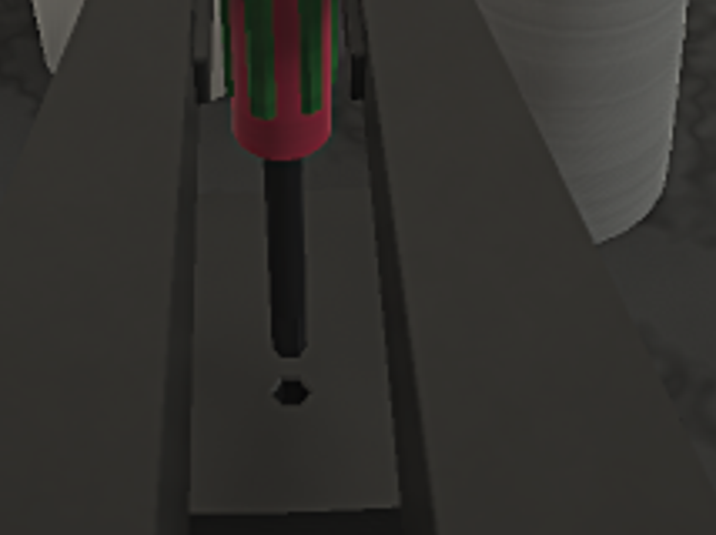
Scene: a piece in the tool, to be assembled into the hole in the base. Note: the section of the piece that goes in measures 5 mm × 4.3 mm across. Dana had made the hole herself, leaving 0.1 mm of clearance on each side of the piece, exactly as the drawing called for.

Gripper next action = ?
It's lined up and straight, so slide it straight in.

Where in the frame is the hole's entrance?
(291, 390)

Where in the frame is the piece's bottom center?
(289, 347)

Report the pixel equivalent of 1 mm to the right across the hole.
6.7

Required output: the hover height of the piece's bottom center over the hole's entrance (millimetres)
12 mm

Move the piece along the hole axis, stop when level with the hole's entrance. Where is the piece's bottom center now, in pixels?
(291, 391)

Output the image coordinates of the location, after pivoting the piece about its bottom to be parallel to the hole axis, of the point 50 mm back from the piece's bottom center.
(280, 100)
